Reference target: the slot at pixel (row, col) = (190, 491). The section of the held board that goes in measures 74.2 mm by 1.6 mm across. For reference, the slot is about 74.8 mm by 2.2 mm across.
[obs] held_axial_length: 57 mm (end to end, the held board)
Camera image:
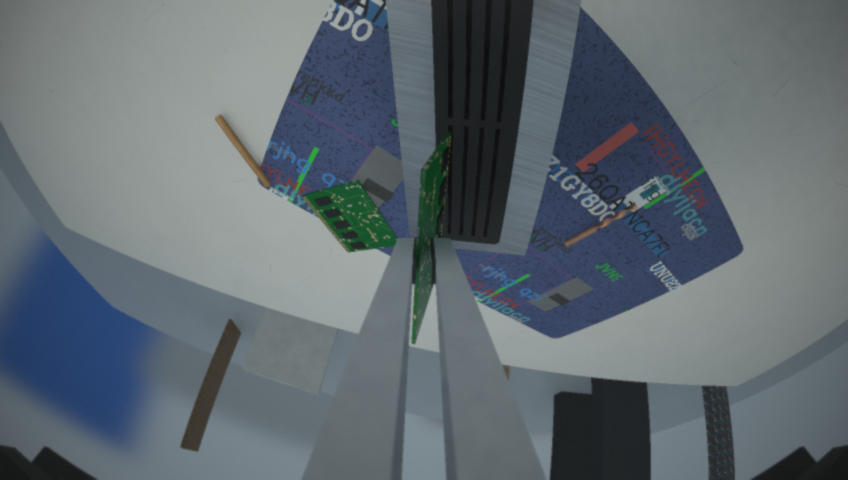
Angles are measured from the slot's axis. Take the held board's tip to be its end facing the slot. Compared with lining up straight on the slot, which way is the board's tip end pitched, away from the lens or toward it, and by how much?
Away from the lens, 20°

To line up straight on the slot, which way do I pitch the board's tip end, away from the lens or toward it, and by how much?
Toward the lens, 20°

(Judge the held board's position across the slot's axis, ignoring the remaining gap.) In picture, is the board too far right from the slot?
No

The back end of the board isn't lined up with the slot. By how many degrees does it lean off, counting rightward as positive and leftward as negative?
-3°

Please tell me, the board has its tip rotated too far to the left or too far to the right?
Too far to the right.

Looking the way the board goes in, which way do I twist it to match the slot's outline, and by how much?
Counterclockwise, 2°

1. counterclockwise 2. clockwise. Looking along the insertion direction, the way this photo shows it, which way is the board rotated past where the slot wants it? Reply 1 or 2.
2
